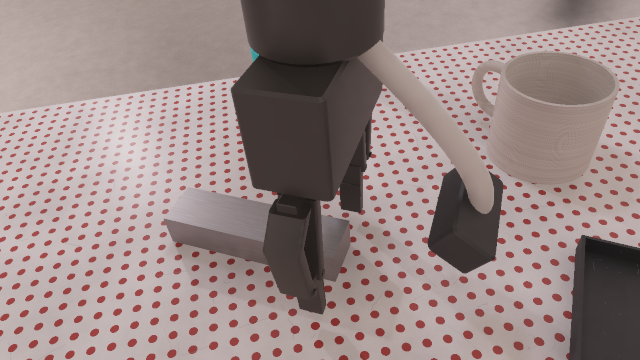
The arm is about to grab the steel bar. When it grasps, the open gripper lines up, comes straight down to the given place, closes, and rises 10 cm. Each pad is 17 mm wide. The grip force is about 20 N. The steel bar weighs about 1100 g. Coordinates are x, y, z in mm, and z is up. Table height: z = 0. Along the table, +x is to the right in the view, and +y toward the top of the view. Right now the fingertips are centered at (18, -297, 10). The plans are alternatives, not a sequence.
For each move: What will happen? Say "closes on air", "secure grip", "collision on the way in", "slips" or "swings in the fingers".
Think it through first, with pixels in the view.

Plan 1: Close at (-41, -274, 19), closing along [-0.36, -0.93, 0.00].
Open fingertips: (229, 269) and (281, 188)
Their height above the table: 19 mm
Way in: clear.
The fingers overlap it by 8 mm from their tips.
Width at the pads: 37 mm
Once gripped, the pads press on it head-on.
Weight: about 1100 g
Center of mass: (257, 231), 1 mm horizontally from the middle of where it's gripped
The pads can hold that.
Answer: secure grip

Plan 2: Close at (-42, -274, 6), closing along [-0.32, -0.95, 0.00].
Open fingertips: (233, 281) and (279, 199)
Their height above the table: 6 mm
Way in: clear.
The fingers overlap it by 21 mm from their tips.
Width at the pads: 37 mm
Once gripped, the pads press on it head-on.
Weight: about 1100 g
Center of mass: (257, 231), 0 mm horizontally from the middle of where it's gripped
The pads can hold that.
Answer: secure grip

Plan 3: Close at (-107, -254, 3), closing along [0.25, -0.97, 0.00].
Open fingertips: (182, 190) and (186, 265)
Their height above the table: 3 mm
Way in: clear.
The fingers overlap it by 24 mm from their tips.
They meet a corner or a slope.
That's too steep for friction to hold.
Answer: slips
